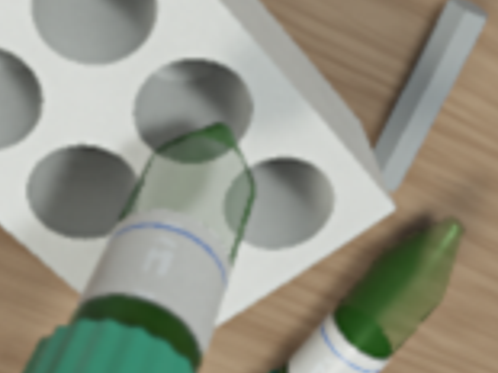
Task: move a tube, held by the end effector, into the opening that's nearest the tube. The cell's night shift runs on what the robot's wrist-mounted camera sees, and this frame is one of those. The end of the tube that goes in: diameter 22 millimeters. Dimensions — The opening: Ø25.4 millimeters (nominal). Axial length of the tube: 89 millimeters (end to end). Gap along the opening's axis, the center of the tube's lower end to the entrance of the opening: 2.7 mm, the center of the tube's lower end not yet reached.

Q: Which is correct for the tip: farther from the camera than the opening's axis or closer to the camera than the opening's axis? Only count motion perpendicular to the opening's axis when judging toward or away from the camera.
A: Farther

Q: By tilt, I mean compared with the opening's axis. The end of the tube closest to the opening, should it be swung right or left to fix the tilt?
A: It should be swung left.

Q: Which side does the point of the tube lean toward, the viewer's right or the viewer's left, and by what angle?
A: The viewer's right, 17°

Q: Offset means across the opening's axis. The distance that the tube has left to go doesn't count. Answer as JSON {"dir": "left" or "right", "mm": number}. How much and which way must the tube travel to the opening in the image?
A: {"dir": "left", "mm": 4.9}

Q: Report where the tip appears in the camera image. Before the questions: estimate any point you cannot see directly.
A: (220, 133)

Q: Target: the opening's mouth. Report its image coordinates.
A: (193, 112)

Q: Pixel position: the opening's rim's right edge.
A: (253, 103)

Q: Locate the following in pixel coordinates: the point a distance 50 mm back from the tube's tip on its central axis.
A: (159, 283)

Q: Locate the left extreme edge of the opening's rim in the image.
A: (133, 121)

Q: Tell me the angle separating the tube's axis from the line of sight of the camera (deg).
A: 33 degrees

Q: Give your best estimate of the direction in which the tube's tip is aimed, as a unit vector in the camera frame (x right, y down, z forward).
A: [0.28, -0.53, 0.80]

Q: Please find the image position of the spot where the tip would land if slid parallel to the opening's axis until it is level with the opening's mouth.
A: (219, 127)
